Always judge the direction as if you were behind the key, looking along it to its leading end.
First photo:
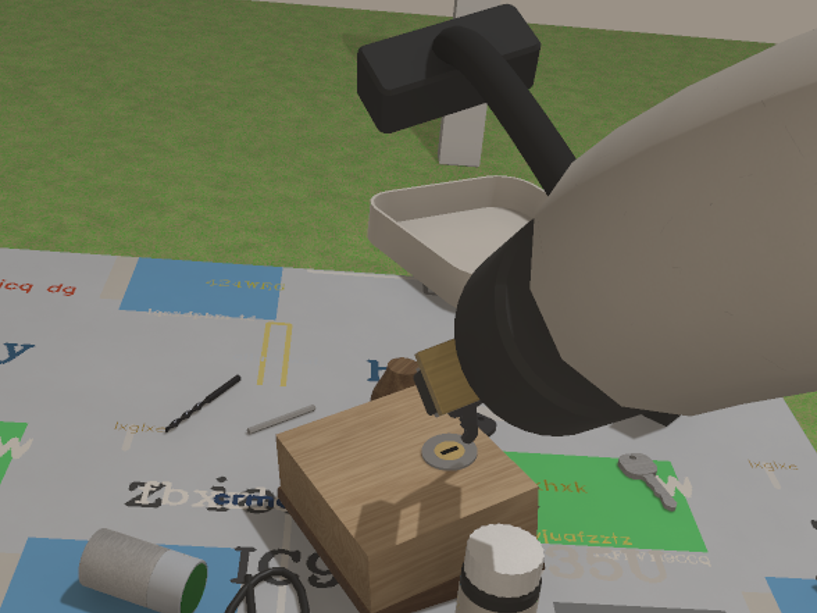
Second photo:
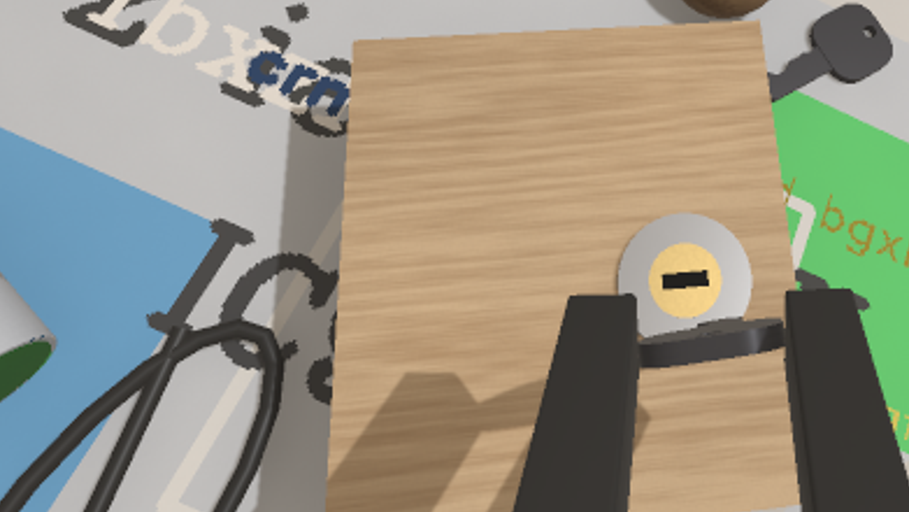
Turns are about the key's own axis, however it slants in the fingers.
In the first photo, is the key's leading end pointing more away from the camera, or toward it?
away

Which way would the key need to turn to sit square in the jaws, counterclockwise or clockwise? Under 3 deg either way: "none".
clockwise

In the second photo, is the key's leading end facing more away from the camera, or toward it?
away

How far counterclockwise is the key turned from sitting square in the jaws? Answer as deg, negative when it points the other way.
7
